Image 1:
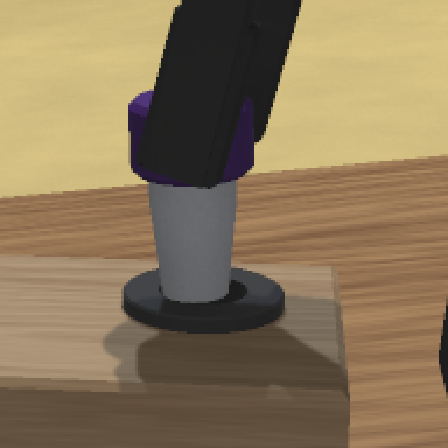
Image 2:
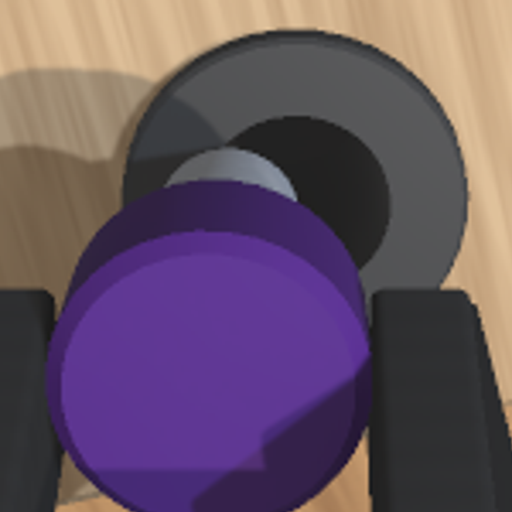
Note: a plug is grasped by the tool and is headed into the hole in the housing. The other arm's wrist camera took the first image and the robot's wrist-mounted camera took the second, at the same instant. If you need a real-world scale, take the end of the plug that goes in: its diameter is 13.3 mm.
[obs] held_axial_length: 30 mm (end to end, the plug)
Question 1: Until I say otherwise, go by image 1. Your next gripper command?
Swing the plug's back end 2° to the right, pivoting on its tip. Shift the plug 1.2 mm to the right and 4.6 mm further from the camera. Then push it straight in.
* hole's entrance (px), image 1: (203,289)
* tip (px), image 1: (195,291)
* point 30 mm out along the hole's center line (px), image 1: (206,101)
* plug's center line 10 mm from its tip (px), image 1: (193,228)
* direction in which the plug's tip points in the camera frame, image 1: [0.04, 0.97, 0.25]
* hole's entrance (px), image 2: (295,206)
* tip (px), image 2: (228,215)
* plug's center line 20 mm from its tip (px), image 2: (216,322)
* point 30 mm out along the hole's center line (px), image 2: (304,393)
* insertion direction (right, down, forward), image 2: [-0.02, -0.34, 0.94]
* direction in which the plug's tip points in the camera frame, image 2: [0.00, -0.31, 0.95]
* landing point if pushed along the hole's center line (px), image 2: (229,208)
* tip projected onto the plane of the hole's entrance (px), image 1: (195,299)
